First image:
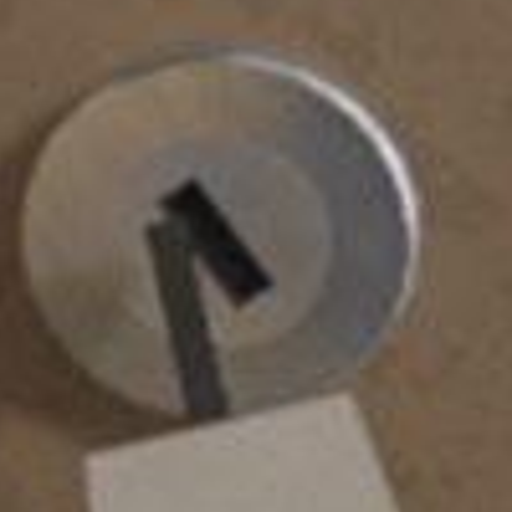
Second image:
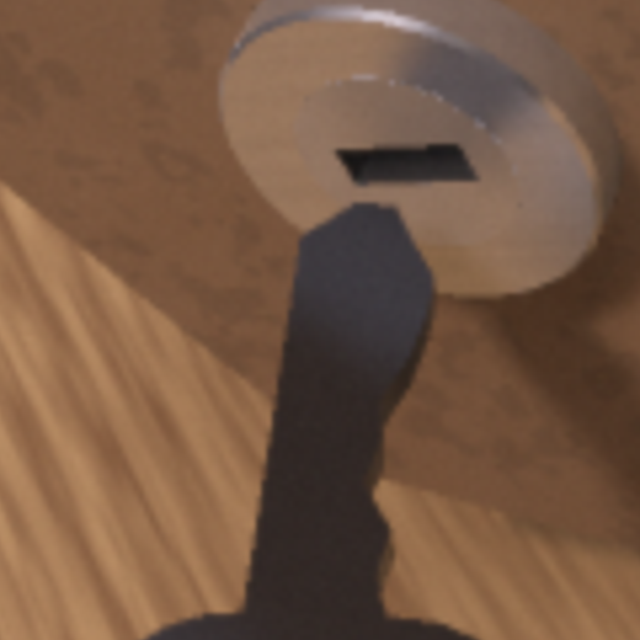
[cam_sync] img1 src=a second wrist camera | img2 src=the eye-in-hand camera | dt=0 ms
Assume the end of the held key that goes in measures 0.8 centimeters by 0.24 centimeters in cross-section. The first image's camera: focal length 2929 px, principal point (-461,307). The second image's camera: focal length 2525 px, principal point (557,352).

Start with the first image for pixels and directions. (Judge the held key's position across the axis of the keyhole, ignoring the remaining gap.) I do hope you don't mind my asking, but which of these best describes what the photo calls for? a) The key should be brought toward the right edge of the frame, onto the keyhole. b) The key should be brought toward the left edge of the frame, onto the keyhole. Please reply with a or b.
a
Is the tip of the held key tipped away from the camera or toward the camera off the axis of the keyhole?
toward
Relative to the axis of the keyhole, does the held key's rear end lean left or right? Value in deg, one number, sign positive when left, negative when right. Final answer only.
-15
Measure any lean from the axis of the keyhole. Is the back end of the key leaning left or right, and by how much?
Right, 15°
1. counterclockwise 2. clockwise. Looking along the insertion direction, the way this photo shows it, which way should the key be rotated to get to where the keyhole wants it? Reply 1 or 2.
1
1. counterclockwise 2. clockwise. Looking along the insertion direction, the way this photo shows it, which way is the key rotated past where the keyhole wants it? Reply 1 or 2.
2
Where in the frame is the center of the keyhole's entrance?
(215,242)
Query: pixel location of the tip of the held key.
(170,247)
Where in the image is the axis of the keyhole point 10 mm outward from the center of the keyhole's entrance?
(203,296)
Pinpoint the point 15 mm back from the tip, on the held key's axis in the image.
(204,387)
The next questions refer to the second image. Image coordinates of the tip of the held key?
(375,219)
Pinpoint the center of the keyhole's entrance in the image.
(406,164)
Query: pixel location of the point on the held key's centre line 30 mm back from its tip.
(325,616)
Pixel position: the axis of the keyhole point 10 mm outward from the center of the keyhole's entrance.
(344,292)
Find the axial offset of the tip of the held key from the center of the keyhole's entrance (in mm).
2.7 mm
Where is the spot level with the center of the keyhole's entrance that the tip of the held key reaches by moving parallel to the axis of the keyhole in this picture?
(391,186)
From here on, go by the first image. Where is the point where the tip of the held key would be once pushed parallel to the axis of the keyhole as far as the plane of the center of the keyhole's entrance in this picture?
(174,233)
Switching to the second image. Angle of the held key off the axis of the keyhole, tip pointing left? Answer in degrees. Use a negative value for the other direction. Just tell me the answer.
+13
